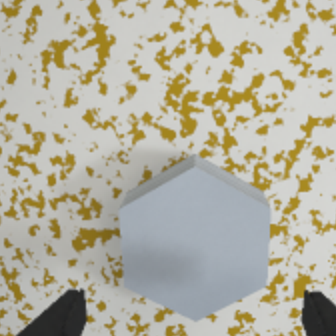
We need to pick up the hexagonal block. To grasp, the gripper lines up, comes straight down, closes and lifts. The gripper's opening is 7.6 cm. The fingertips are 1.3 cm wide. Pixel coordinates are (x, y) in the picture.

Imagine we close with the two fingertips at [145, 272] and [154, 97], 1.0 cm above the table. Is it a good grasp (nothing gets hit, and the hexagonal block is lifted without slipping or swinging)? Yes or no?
No
